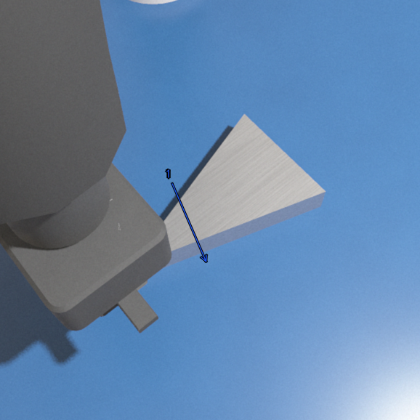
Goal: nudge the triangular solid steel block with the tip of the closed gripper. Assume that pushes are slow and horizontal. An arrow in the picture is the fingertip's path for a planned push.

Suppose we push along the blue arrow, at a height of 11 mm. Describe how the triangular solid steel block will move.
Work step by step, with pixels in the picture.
The push goes from [172, 183] to [206, 261].
In the picture, it goes mostly down.
The center of mass is at [235, 195].
The push's line passes left of the center of mass.
Pushing down, left of the center of mass, turns it counterclockwise.
Answer: It slides, and turns counterclockwise by about 40° (seen from above).
